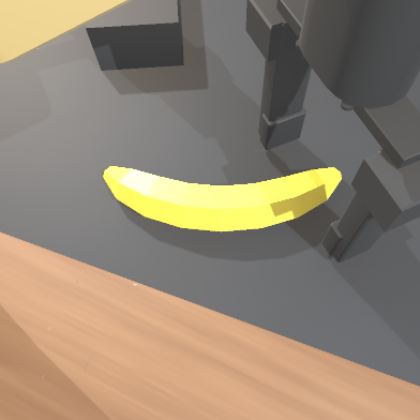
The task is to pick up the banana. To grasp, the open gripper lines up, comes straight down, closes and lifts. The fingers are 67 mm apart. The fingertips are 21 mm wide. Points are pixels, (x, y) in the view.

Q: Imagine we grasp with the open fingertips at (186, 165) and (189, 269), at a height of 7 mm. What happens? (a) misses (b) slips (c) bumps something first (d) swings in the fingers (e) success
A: e
